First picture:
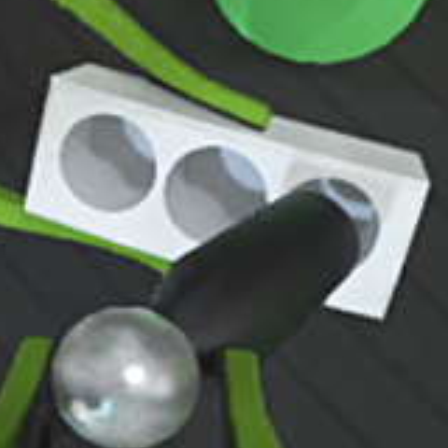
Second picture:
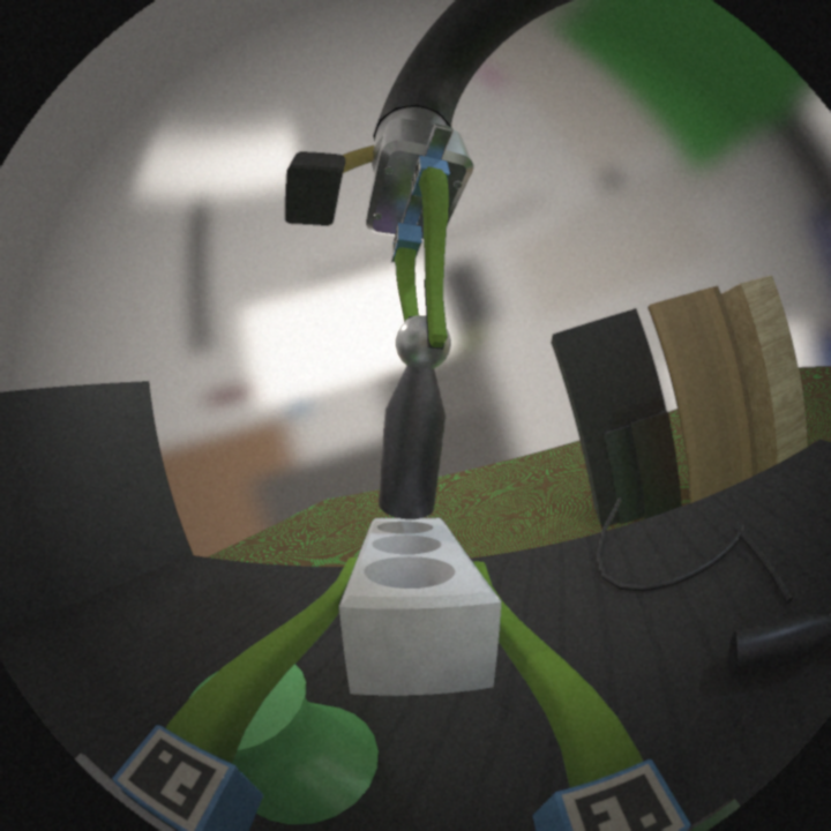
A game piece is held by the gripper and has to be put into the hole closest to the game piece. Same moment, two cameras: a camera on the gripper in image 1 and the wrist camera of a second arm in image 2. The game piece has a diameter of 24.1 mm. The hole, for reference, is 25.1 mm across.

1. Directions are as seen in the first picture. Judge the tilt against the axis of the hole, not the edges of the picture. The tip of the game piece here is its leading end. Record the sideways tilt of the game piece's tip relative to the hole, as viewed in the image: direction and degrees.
Right, 19°

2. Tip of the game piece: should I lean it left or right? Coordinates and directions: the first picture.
Left.

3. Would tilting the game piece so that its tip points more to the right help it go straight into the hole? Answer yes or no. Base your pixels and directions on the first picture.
no

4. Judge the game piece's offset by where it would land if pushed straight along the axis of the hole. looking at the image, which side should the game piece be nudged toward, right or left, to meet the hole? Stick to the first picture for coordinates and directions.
right
